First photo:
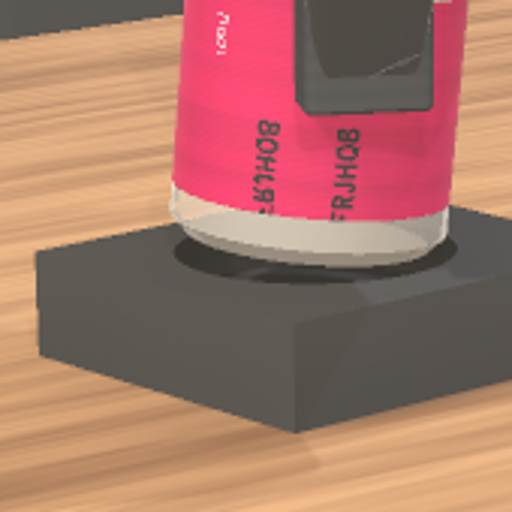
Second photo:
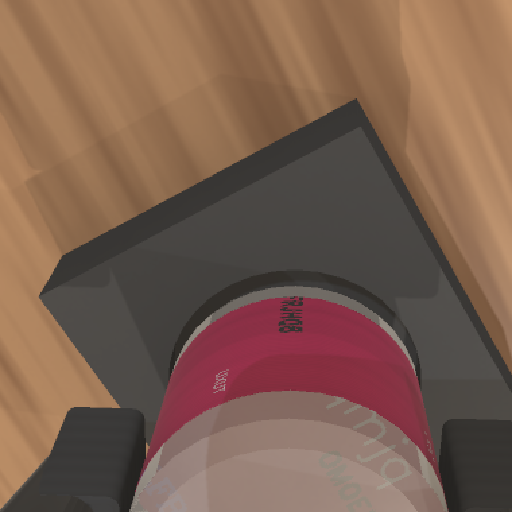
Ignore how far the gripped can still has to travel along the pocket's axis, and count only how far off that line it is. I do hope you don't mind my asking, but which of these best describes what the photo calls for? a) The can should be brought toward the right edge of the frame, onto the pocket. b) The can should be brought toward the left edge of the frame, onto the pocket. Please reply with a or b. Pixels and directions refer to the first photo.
a
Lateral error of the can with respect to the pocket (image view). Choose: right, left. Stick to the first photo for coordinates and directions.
Left
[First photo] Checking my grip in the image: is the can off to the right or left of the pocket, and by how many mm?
Left, 1.0 mm
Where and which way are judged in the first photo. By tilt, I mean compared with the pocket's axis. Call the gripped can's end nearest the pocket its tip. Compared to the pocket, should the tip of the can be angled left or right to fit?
Right.
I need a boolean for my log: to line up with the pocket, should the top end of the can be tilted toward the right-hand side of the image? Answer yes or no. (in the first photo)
no
